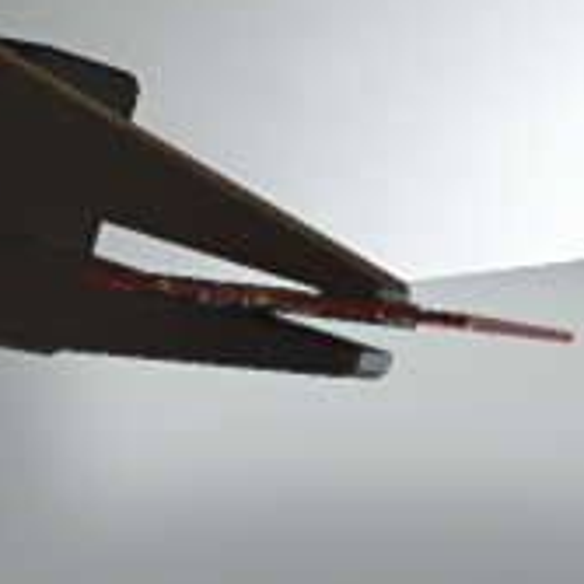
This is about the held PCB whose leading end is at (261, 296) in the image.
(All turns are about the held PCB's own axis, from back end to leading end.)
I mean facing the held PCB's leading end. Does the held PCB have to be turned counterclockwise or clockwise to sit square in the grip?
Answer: clockwise
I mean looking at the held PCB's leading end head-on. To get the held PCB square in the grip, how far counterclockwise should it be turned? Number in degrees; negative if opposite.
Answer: -10
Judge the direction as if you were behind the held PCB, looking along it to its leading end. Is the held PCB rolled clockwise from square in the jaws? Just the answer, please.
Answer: yes
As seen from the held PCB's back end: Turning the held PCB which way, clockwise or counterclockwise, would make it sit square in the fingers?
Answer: counterclockwise
